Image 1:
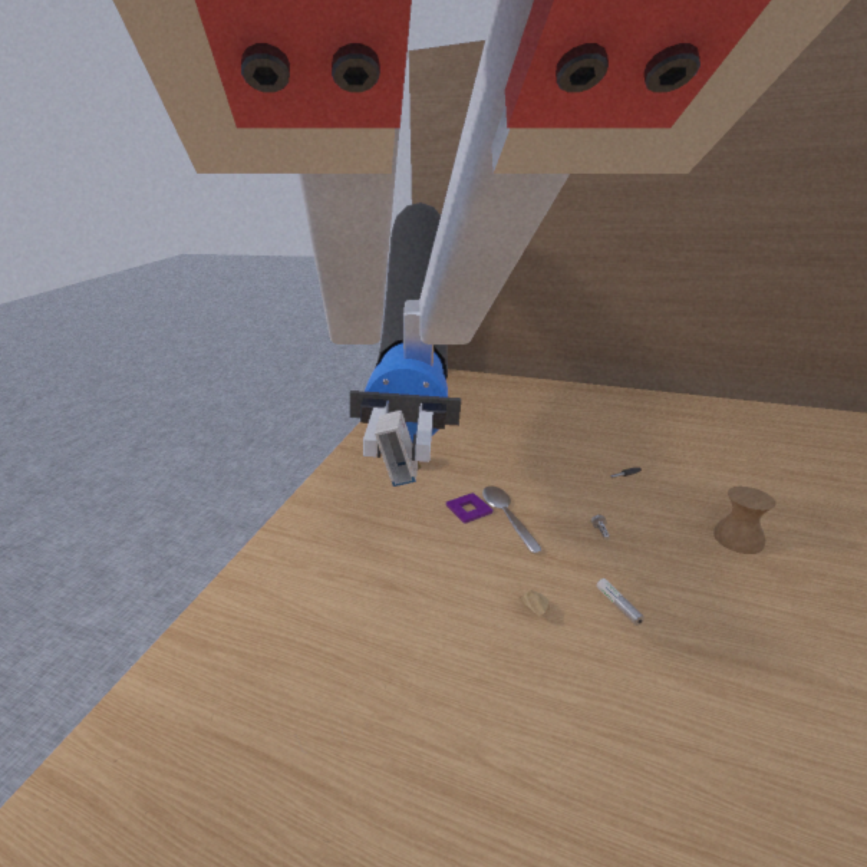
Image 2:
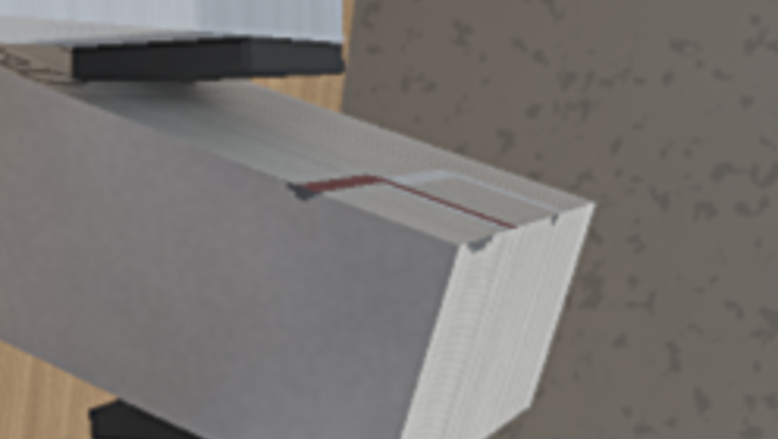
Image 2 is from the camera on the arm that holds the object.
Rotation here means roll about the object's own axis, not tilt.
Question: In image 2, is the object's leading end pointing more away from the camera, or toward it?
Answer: away
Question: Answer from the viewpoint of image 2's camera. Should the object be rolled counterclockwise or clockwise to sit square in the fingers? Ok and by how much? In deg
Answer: 20° counterclockwise
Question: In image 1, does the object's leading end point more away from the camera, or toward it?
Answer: toward
